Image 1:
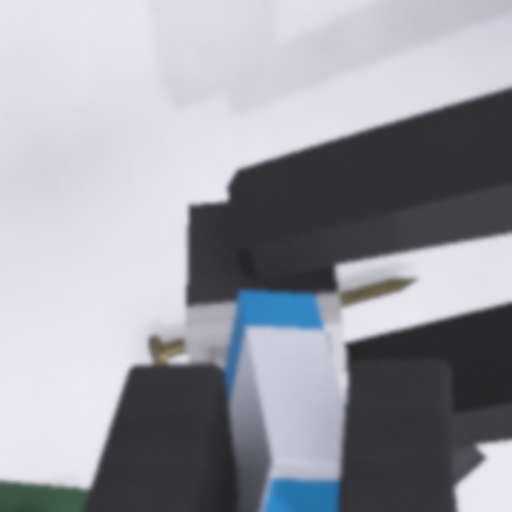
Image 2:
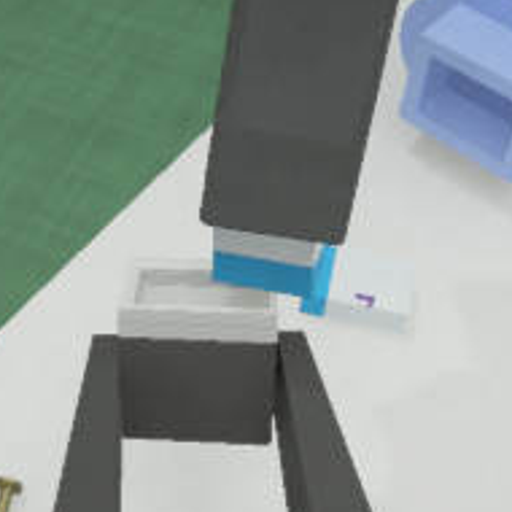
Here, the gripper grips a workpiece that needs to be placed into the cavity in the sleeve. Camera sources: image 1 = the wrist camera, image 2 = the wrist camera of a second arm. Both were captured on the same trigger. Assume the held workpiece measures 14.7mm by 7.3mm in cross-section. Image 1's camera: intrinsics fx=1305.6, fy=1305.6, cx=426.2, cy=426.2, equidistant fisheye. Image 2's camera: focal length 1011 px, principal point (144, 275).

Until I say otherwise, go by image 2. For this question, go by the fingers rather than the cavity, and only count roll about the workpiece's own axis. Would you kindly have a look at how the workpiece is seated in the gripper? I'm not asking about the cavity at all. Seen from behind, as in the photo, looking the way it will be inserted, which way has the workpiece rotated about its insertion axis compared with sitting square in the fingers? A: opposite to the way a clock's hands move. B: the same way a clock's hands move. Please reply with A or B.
B
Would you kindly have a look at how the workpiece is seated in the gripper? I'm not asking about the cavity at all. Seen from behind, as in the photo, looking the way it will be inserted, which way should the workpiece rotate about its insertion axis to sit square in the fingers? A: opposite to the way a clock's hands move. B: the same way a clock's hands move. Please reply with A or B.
A
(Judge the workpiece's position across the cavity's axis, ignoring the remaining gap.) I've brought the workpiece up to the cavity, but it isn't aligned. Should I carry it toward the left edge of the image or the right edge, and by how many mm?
The left edge, 9.9 mm
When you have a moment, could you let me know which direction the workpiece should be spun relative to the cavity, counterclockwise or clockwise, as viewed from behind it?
Counterclockwise
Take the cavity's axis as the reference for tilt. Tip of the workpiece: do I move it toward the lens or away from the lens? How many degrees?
Toward the lens, 5.4°
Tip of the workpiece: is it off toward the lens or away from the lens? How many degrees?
Away from the lens, 5.4°
